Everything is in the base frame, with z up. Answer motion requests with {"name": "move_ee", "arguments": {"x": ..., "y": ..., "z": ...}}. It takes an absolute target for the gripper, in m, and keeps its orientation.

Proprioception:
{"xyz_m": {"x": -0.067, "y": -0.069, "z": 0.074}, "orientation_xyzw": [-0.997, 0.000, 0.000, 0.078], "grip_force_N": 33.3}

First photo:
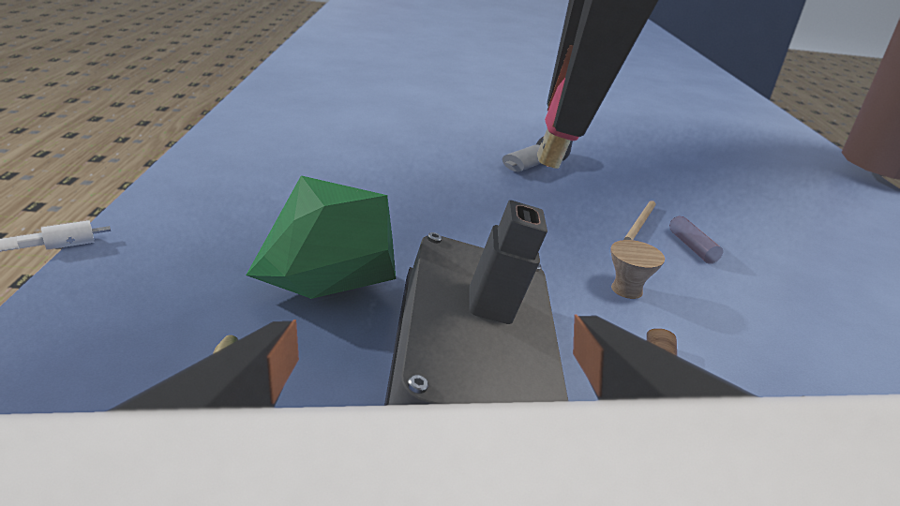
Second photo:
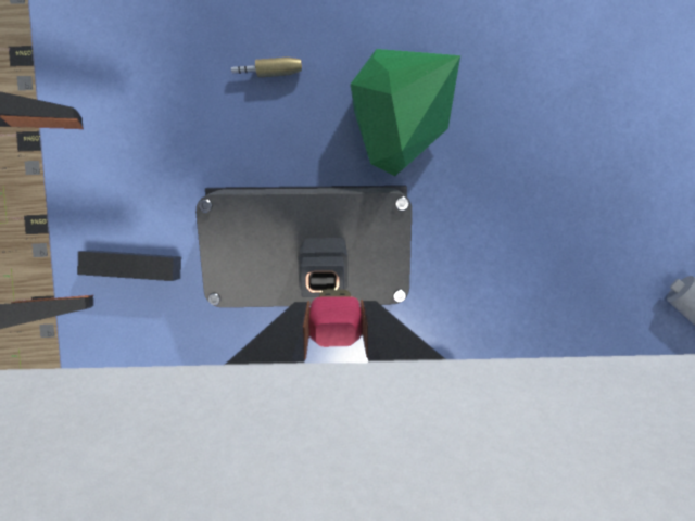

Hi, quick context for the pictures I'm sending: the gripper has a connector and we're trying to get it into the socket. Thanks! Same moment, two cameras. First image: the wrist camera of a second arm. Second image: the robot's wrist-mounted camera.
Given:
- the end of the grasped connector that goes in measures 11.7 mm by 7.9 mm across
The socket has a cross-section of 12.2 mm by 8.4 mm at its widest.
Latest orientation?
[-0.997, 0.000, 0.000, 0.078]
